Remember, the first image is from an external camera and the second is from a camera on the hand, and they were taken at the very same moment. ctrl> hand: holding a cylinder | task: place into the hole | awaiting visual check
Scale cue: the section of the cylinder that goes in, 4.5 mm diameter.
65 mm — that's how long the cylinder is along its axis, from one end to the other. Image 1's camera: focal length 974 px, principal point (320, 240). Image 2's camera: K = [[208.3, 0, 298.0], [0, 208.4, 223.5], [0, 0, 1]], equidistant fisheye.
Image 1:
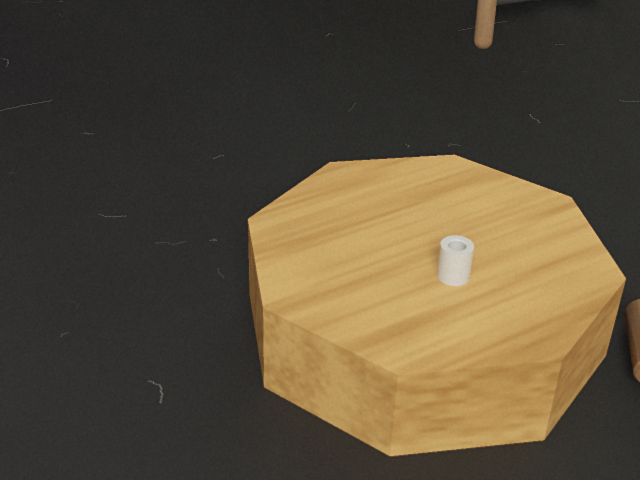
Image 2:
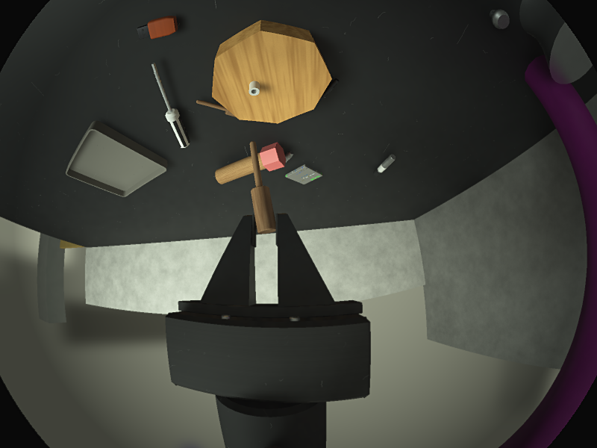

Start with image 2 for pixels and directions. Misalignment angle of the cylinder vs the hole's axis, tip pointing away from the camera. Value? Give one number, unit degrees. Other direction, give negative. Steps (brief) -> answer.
If it were straight, the cylinder would be seen about 51° from end-on
It's seen about 54° from end-on
Its tail end leans 54 - 51 = 3° away from the camera, so its tip points towards the camera
Answer: -3
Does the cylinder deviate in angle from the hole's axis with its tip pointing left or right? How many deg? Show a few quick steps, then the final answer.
Tip at (252, 141)
50 mm back along its center line: (263, 207)
If it were straight, that would be at (253, 207)
The difference has a component of 9.3 px right
At about 1.64 px/mm, that's 9.3 / 1.64 = 5.7 mm
Its tail end leans asin(5.7 / 50) = 7° that way, so its tip points left
Answer: 7° left
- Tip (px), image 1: (482, 48)
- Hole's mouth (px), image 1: (457, 245)
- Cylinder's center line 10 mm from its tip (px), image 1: (486, 7)
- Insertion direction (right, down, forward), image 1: [-0.02, 0.81, 0.58]
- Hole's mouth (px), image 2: (254, 91)
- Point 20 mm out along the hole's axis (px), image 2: (253, 106)
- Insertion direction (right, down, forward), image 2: [-0.11, -0.96, 0.26]
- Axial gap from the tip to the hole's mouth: 59.0 mm
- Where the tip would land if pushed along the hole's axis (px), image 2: (253, 91)
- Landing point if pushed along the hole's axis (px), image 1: (456, 246)
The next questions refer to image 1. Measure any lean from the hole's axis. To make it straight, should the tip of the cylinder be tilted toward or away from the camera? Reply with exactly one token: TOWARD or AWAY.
AWAY
